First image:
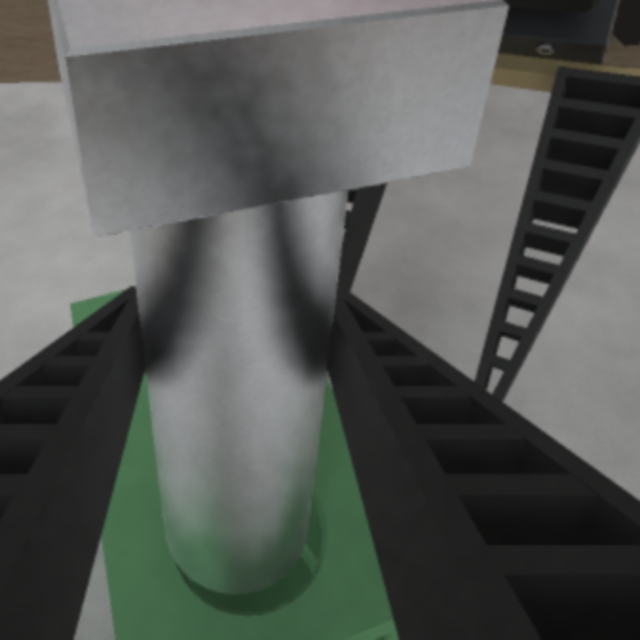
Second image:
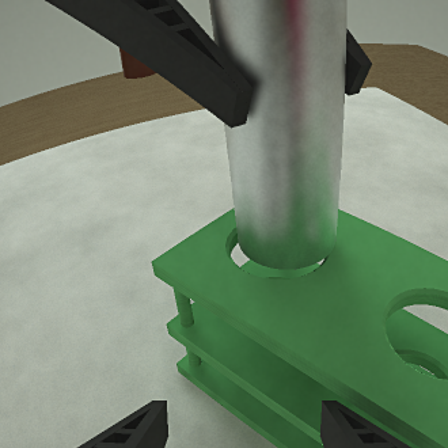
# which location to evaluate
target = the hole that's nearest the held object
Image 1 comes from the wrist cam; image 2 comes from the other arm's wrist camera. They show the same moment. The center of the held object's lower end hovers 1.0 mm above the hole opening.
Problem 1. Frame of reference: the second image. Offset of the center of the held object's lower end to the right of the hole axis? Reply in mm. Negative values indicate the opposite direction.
2.9
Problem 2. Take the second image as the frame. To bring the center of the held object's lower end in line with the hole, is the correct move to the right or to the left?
left
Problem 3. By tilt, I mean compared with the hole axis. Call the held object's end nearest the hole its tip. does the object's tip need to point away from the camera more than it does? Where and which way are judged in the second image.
no
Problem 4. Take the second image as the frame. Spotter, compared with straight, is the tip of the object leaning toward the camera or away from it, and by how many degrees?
Away from the camera, 3°
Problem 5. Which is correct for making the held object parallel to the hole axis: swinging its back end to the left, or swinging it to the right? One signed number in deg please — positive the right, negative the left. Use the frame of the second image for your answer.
3
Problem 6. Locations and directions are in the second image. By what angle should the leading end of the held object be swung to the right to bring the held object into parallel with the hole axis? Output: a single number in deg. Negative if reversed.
-3
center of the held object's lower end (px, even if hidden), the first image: (236, 520)
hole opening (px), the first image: (248, 527)
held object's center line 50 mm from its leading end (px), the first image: (236, 366)
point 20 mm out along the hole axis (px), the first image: (243, 475)
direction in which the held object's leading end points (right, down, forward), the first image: [0.00, 0.84, 0.55]
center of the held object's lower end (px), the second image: (287, 240)
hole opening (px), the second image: (277, 243)
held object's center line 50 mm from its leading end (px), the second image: (282, 92)
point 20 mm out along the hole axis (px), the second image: (279, 190)
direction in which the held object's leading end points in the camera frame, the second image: [0.08, 0.63, 0.77]
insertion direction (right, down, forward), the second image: [0.03, 0.66, 0.75]
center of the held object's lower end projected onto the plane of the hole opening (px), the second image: (286, 243)
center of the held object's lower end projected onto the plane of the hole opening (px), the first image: (236, 522)
